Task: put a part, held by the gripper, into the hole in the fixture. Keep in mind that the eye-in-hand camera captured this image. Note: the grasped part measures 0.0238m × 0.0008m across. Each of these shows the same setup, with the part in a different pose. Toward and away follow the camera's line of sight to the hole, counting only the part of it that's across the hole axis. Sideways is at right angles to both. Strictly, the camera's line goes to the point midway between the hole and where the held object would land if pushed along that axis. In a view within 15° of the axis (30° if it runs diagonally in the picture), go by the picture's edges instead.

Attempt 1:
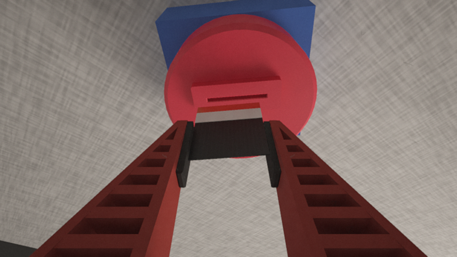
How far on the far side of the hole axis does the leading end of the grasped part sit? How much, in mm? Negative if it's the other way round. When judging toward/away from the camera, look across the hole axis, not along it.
0

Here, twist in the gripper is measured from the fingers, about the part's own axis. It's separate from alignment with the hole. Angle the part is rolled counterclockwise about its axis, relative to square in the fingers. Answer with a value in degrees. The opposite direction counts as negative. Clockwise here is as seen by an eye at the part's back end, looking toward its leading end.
6

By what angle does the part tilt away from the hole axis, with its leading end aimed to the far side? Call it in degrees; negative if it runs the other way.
-2

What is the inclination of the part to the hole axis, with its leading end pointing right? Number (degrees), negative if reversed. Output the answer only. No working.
-1

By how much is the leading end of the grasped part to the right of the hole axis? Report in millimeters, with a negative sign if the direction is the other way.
-3
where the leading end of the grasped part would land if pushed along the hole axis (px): [228, 97]

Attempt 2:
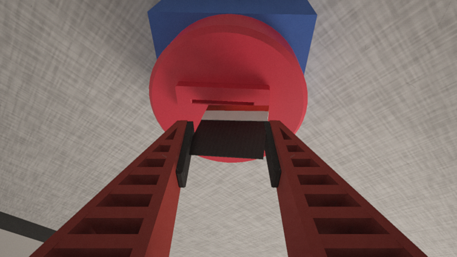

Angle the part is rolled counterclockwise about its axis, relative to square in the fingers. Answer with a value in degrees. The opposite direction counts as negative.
7

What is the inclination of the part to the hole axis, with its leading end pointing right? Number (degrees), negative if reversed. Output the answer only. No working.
6

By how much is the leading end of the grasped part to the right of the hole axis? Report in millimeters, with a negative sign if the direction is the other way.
6
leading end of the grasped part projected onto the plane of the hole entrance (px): [238, 104]

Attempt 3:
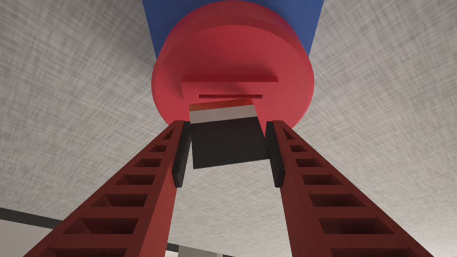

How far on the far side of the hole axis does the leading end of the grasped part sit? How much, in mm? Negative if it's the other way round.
0

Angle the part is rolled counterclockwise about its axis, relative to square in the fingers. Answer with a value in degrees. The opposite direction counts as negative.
0

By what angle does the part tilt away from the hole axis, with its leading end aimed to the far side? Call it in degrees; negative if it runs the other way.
-3

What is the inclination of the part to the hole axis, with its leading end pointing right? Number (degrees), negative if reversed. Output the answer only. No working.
-9

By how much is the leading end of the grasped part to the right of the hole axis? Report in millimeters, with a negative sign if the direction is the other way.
-4
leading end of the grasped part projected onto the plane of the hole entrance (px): [220, 97]

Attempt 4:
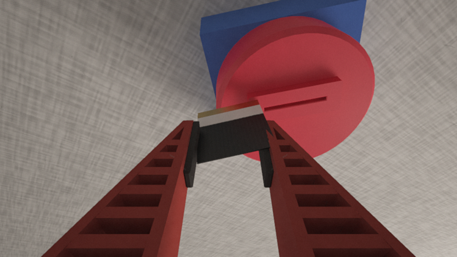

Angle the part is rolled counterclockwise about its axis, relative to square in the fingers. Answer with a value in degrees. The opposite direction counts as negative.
11

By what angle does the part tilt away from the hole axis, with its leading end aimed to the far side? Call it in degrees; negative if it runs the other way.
1

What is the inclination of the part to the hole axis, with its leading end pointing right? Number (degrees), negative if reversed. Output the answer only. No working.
-3

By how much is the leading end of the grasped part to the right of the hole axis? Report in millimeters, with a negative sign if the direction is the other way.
-25
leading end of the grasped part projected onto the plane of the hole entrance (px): [227, 106]

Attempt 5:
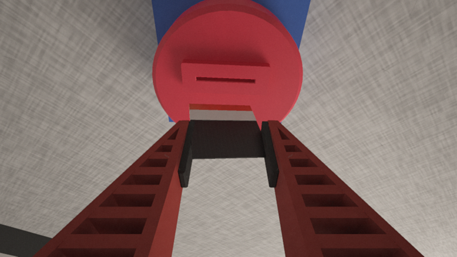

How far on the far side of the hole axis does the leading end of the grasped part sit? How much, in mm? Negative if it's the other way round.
5

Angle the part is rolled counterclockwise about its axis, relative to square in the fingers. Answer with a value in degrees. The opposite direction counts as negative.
-8

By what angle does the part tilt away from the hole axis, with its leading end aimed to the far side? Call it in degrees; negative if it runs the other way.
-1

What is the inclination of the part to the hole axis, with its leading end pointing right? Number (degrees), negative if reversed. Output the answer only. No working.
-10

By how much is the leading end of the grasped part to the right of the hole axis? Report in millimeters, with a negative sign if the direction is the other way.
-2
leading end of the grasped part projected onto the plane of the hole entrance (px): [221, 89]

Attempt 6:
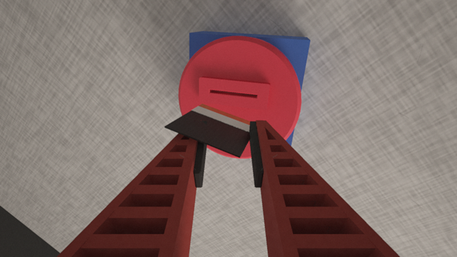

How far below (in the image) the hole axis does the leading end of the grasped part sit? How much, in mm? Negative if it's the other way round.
2

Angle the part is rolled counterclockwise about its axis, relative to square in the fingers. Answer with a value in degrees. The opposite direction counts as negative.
-16

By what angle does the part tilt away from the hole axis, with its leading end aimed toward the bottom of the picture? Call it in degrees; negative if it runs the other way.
1

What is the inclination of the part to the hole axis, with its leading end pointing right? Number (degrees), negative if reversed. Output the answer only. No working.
4

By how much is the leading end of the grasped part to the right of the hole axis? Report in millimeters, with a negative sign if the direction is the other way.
5
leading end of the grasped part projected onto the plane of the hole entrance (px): [241, 98]

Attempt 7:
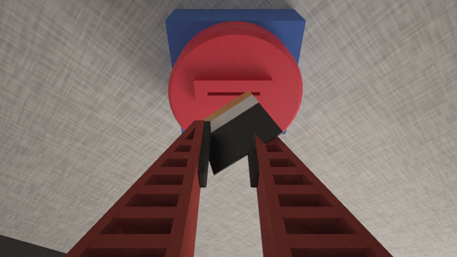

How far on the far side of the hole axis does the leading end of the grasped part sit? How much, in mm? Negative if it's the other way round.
-4

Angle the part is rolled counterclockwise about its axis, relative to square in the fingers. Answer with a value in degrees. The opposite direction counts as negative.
29

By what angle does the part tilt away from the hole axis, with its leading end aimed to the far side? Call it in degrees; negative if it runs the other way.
-1

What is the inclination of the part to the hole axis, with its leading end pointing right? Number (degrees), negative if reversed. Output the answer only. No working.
-16

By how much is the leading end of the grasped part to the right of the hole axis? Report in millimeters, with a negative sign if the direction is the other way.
-4
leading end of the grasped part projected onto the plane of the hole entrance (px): [223, 86]

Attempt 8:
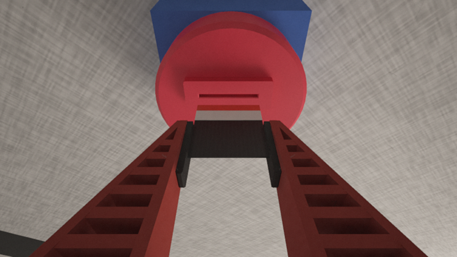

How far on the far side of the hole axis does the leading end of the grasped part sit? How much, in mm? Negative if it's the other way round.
0

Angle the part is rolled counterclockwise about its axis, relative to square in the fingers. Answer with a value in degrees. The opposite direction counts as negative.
0

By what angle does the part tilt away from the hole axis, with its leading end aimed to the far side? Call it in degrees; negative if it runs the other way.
0

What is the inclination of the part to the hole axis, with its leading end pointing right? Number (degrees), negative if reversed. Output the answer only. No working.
0

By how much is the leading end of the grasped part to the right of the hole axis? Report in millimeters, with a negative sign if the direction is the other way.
0
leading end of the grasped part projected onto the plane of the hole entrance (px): [228, 95]
